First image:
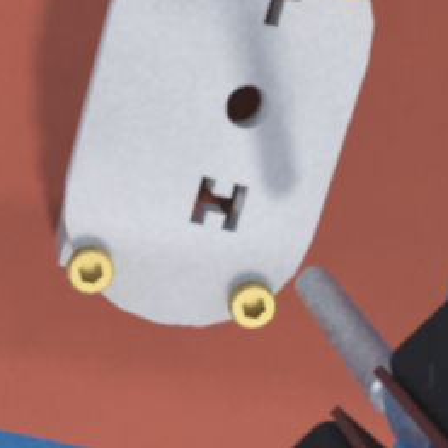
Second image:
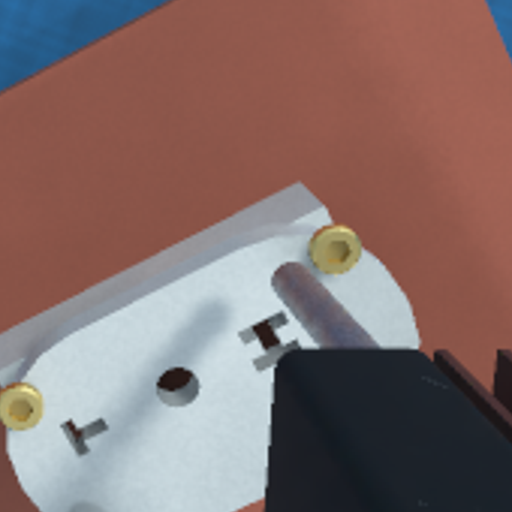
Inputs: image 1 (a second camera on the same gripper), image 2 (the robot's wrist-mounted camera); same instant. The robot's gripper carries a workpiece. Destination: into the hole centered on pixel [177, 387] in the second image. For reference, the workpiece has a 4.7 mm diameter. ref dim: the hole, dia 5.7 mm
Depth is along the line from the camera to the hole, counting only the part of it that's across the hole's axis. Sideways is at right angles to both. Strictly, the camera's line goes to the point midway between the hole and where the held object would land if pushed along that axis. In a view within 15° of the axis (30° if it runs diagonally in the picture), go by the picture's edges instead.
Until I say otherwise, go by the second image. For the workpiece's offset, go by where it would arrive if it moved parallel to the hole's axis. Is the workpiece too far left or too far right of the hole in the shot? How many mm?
Right, 18.5 mm

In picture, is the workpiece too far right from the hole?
Yes

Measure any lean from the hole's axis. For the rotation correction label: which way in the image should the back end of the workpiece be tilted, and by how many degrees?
Left, 2°

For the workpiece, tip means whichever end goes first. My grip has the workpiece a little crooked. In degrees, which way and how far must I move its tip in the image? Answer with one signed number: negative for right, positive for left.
-2°

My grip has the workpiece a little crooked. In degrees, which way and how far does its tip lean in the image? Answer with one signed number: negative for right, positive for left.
2°

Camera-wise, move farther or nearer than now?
Farther
